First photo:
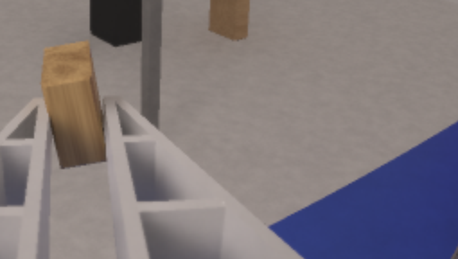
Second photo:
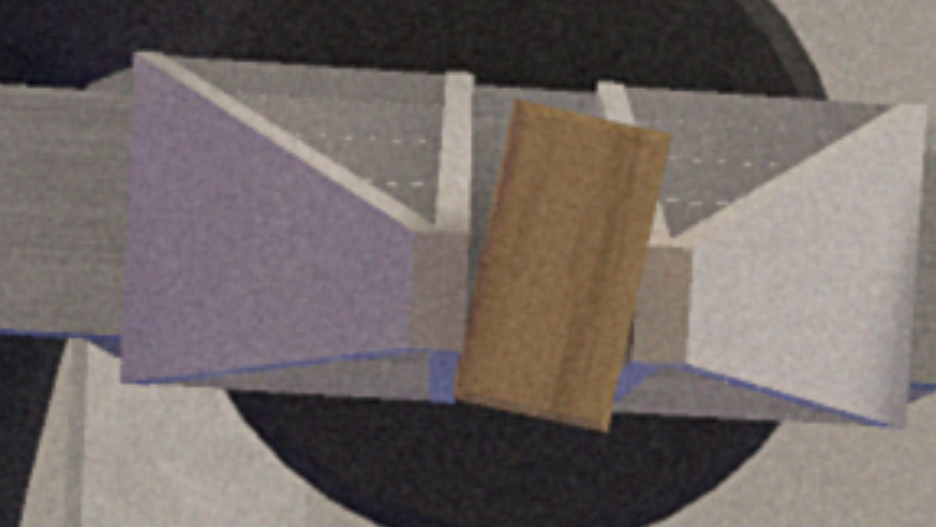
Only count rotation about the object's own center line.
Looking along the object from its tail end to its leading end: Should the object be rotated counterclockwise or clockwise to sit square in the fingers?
clockwise
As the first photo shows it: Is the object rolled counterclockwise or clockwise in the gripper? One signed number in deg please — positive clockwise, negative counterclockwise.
-9
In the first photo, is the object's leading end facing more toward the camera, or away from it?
away
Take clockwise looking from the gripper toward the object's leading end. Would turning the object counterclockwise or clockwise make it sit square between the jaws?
clockwise
